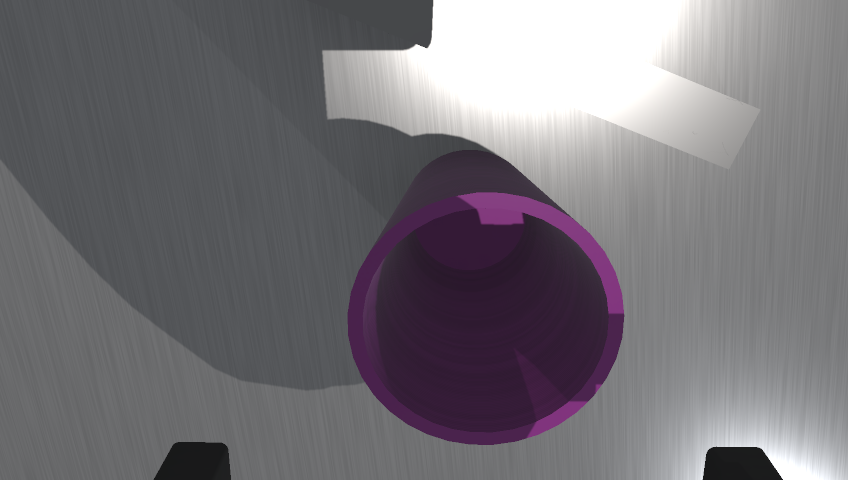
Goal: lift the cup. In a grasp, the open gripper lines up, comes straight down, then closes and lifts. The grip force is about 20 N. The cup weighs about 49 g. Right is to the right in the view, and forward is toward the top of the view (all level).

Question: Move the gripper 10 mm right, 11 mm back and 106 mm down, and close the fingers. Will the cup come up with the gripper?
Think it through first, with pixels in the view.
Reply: Open fingertips: (356, 285) and (611, 286)
Their height above the table: 41 mm
Way in: clear.
The fingers overlap it by 48 mm from their tips.
Width at the pads: 60 mm
Once gripped, the pads press on it about 10° from head-on.
Weight: about 49 g
Center of mass: (475, 257), 10 mm horizontally from the middle of where it's gripped
The pads can hold that.
Answer: Yes.

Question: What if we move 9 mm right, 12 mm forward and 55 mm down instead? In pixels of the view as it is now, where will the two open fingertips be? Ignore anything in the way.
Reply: (327, 274) and (665, 276)

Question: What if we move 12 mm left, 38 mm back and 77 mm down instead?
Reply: (267, 418) and (544, 420)
